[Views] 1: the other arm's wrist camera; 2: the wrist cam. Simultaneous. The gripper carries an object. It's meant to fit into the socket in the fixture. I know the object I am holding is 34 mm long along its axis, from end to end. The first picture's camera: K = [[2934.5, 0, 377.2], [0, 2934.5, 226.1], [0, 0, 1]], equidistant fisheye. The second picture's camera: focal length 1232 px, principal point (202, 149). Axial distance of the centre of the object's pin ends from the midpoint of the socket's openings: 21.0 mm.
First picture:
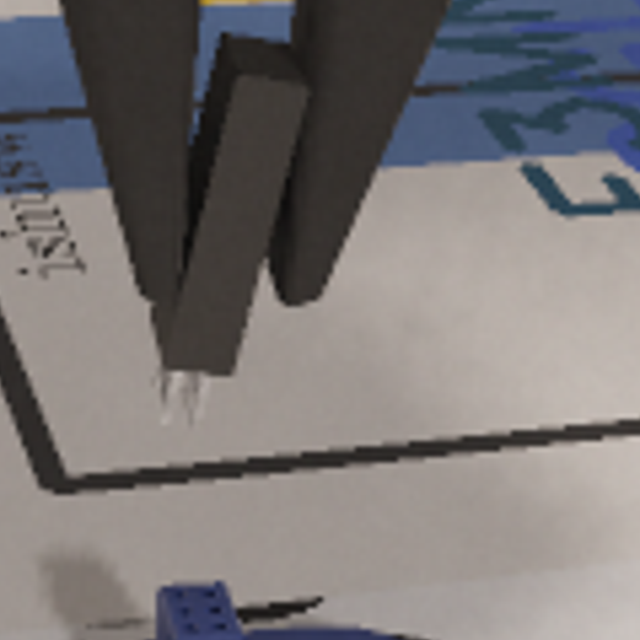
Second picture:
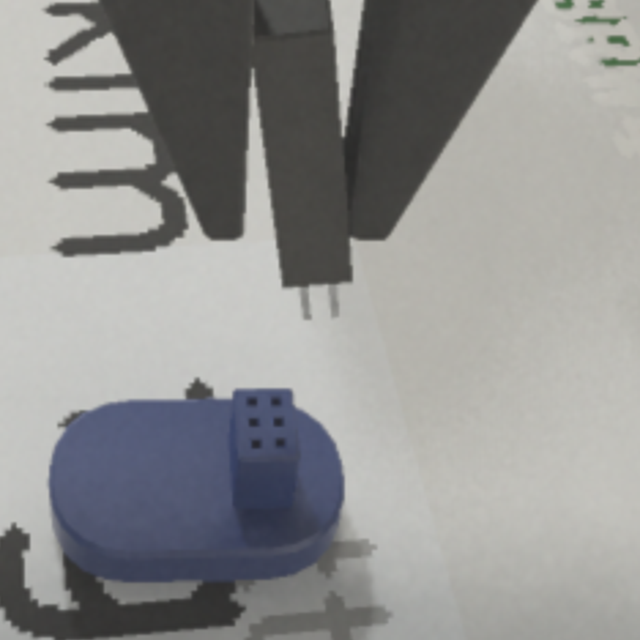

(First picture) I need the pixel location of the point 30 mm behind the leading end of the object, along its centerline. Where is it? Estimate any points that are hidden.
(255, 97)
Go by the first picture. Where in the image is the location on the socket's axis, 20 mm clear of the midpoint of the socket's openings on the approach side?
(211, 419)
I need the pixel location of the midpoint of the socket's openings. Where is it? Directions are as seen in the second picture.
(266, 421)
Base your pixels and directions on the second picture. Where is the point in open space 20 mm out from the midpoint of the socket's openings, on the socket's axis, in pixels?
(283, 297)
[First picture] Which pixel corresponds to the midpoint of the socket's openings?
(200, 609)
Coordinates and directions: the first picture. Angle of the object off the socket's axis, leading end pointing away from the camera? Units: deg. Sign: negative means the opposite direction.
-1
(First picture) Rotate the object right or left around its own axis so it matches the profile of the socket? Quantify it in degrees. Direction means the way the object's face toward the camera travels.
right, 2°
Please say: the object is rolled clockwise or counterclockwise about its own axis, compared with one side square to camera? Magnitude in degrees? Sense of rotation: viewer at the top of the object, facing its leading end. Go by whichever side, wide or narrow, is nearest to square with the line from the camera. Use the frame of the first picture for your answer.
Can't tell exactly from this view: probably between 1° clockwise and 33° counterclockwise. I'd look again from closer, or from another side.
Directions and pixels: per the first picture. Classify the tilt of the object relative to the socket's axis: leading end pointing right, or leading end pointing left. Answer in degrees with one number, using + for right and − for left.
-10
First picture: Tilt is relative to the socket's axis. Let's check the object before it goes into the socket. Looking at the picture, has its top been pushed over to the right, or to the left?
Right
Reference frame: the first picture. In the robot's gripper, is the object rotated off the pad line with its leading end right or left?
left
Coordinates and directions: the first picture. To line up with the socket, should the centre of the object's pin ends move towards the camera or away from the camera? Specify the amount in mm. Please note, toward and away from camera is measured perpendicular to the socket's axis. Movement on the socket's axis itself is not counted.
away, 0.2 mm
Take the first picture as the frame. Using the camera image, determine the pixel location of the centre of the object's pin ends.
(174, 408)
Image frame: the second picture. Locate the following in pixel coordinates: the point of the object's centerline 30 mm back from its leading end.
(292, 36)
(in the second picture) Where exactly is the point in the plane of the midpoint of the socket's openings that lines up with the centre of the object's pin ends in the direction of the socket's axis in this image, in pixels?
(297, 425)
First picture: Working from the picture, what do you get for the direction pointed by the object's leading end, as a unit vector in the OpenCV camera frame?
[-0.25, 0.87, 0.43]
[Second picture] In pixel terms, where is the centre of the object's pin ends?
(319, 294)
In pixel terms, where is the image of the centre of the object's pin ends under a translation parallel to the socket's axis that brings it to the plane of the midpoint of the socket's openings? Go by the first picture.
(164, 608)
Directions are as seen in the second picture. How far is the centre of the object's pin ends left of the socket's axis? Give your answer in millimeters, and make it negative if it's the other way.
-3.2
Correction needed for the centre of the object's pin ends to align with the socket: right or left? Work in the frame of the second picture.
left
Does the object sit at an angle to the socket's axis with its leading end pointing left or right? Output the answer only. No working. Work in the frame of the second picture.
right
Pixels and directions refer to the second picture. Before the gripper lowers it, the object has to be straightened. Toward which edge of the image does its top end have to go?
Right
